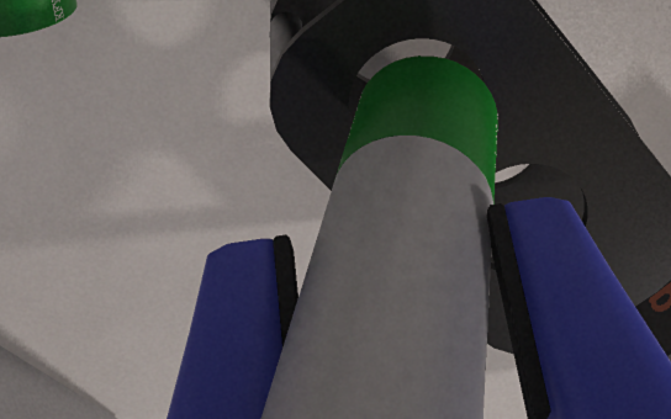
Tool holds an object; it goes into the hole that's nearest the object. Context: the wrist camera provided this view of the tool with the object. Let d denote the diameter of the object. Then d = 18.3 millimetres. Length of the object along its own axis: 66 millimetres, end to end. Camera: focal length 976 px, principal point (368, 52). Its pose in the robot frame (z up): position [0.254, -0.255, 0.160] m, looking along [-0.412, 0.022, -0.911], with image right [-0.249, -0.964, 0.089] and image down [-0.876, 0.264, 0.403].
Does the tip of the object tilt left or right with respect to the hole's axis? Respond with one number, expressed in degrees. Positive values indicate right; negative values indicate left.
14
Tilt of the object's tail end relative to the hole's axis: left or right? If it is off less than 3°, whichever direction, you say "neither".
Left
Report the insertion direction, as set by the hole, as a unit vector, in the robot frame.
[0.00, 0.00, -1.00]
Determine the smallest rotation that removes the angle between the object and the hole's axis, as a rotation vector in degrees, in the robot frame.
[14, -1, 0]
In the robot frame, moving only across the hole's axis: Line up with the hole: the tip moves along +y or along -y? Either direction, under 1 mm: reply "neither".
neither
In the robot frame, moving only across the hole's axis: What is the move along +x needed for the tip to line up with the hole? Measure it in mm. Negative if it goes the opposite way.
-0.5
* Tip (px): (427, 116)
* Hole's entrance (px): (417, 102)
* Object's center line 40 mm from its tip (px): (389, 328)
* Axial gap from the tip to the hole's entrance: 5.5 mm
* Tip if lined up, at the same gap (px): (423, 121)
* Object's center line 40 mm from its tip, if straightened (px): (489, 314)
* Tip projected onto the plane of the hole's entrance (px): (421, 98)
